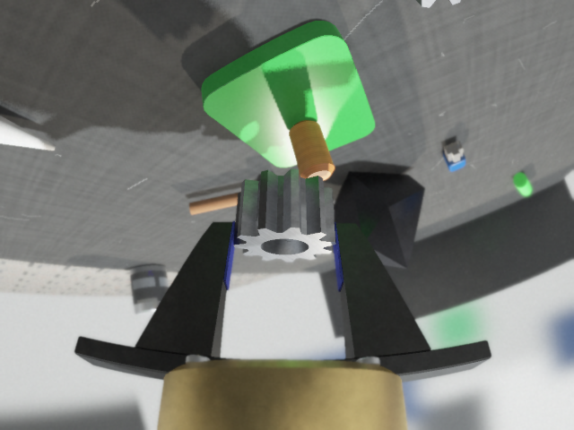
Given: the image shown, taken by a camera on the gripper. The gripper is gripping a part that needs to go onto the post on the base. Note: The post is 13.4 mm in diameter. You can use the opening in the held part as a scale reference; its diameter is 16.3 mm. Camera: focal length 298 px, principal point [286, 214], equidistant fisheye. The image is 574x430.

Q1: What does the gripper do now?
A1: Tilt the part's back end 12 degrees right and 9 degrees to the far side, pivoting on its leading end. Shift the part 13.8 mm right and 2.5 mm to the far side. Then push it straight on.
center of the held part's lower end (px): [285, 195]
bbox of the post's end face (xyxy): [306, 170, 330, 182]
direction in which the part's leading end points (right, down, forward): [0.01, -0.90, 0.43]
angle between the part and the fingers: 18 degrees
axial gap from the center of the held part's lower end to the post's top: 4.6 mm
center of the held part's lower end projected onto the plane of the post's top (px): [282, 183]
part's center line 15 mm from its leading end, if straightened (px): [294, 233]
